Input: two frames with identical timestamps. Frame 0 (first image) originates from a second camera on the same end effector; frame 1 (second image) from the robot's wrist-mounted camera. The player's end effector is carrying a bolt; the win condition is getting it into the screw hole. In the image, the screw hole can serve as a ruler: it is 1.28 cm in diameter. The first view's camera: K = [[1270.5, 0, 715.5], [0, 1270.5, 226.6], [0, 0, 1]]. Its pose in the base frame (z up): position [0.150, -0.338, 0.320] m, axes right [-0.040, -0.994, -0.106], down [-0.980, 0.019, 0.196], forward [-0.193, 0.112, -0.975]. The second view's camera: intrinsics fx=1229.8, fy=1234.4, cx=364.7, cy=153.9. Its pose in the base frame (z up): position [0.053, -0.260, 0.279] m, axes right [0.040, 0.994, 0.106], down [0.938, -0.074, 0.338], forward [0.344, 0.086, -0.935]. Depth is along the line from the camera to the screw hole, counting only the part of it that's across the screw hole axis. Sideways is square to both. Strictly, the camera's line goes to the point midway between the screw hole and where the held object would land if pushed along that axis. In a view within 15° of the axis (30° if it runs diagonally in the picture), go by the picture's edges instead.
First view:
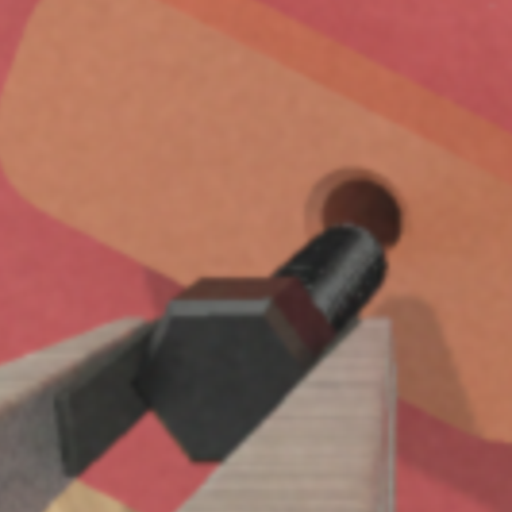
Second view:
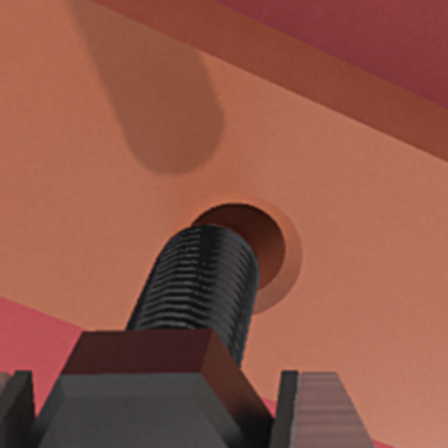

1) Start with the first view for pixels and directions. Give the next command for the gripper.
Tilt the bolt's tail end 6° up in the image and 4° farther from the camera, pivoting on its tip. Shift the bolt 5 mm up in the image and 1 mm farther from the camera. Then push it straight in.
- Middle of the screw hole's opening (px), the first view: (357, 222)
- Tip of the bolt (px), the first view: (347, 263)
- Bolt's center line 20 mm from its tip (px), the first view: (303, 308)
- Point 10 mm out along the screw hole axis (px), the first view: (330, 236)
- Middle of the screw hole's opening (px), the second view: (234, 256)
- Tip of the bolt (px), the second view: (208, 270)
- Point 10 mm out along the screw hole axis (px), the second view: (235, 293)
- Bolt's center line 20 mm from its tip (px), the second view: (183, 346)
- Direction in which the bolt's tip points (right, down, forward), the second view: [0.00, -0.28, 0.96]
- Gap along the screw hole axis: 11 mm
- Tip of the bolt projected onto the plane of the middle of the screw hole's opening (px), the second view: (209, 231)
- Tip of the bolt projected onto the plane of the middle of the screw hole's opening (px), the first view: (377, 246)
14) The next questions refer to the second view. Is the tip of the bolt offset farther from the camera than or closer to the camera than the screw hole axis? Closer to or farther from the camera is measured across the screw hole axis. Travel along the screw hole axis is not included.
Closer
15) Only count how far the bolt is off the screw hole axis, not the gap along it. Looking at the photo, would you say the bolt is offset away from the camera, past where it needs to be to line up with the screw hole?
No
